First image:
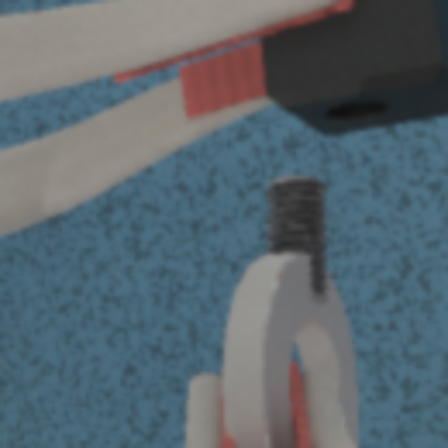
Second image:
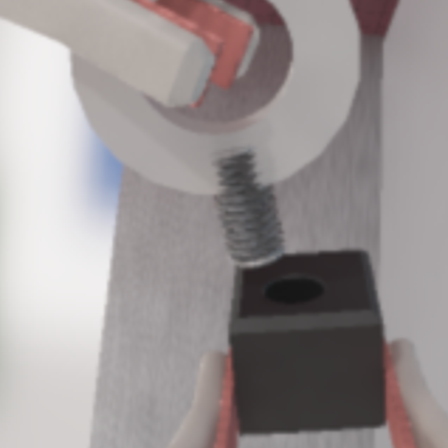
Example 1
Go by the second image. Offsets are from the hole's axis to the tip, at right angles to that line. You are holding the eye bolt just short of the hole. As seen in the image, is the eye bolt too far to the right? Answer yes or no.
No
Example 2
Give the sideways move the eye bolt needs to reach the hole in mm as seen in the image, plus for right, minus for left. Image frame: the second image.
+4.7 mm
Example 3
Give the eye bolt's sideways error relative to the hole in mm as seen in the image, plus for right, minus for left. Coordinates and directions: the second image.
-4.7 mm
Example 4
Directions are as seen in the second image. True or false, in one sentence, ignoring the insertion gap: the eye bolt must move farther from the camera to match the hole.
True, it must move farther from the camera.
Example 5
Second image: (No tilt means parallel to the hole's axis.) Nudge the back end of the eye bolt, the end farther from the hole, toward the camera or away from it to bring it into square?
Away from it
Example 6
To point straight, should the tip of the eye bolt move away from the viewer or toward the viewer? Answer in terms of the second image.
toward
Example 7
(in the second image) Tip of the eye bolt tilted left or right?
Right
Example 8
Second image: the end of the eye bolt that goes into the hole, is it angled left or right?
right
